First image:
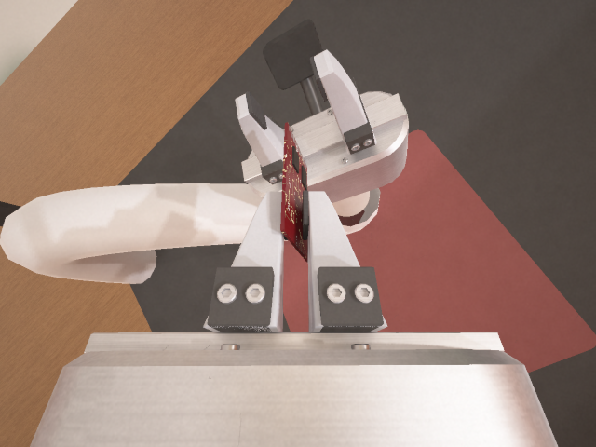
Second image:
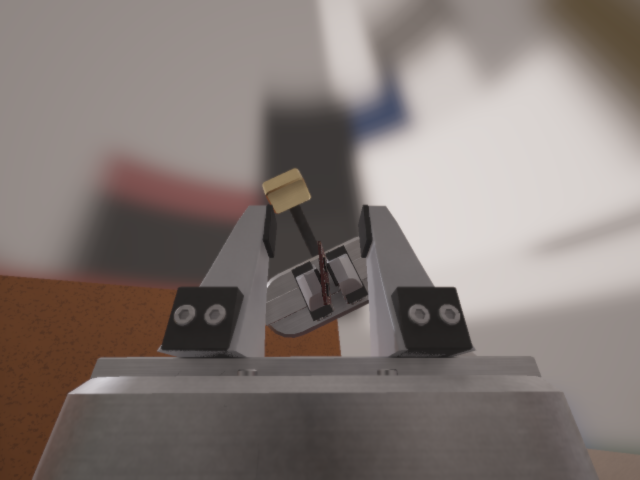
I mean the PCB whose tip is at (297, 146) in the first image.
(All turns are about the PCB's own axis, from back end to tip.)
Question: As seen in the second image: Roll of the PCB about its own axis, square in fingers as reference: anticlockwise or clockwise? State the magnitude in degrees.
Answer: Clockwise, 19.4°
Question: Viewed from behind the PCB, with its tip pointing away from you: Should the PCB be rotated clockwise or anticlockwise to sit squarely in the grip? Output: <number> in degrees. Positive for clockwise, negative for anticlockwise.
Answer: 19.4
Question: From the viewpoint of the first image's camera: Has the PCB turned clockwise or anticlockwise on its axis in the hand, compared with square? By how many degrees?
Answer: Anticlockwise, 19.4°
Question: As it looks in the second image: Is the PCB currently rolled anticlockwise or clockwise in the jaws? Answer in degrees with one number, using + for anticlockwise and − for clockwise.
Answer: -19.4
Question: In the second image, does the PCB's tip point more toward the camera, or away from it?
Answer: Toward
